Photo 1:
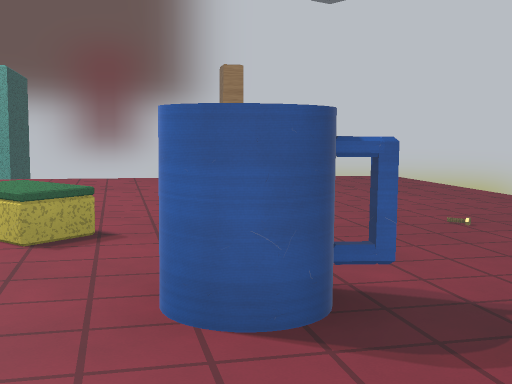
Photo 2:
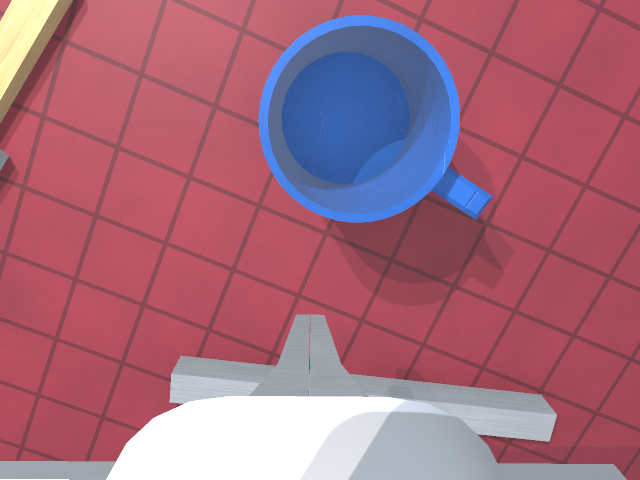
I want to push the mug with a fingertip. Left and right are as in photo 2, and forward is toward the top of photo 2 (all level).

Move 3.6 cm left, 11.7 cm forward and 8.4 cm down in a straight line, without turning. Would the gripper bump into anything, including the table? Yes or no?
Yes
